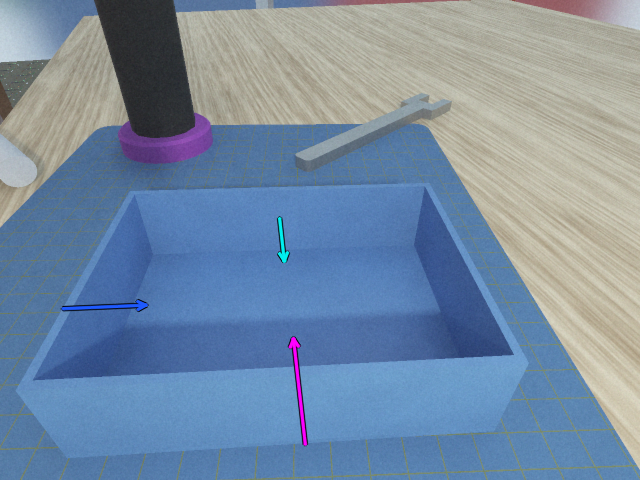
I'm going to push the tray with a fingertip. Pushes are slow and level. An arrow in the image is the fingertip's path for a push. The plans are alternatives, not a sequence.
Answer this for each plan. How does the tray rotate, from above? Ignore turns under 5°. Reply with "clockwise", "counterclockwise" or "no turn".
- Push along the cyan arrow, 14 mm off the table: no turn
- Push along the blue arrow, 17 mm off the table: no turn
